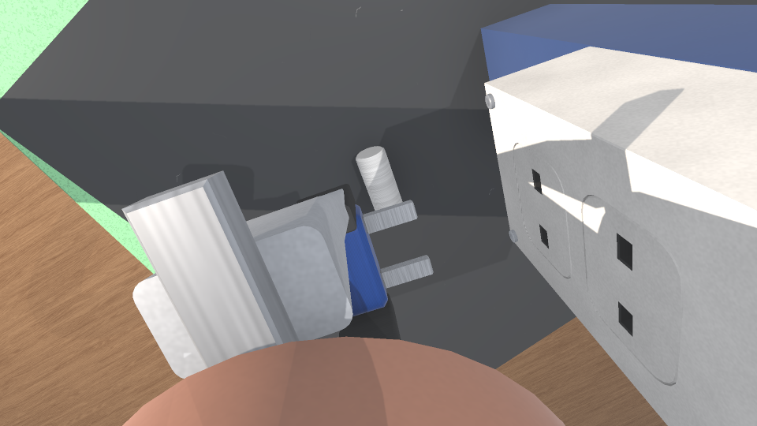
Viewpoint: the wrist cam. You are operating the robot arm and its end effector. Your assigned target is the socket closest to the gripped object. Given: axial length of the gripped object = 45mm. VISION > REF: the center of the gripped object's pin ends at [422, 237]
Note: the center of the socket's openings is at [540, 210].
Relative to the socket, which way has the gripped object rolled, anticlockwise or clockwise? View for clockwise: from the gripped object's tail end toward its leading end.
Anticlockwise
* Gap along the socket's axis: 40 mm
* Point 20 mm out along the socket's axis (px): [484, 229]

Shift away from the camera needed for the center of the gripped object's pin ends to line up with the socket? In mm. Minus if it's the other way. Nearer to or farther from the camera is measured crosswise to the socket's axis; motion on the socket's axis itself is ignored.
-9

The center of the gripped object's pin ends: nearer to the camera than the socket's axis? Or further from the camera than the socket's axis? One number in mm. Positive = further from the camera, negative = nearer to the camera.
+9
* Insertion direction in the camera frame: [0.95, -0.33, -0.02]
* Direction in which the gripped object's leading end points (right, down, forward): [0.95, -0.30, -0.01]
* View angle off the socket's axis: 71 degrees
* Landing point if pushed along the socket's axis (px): [527, 201]
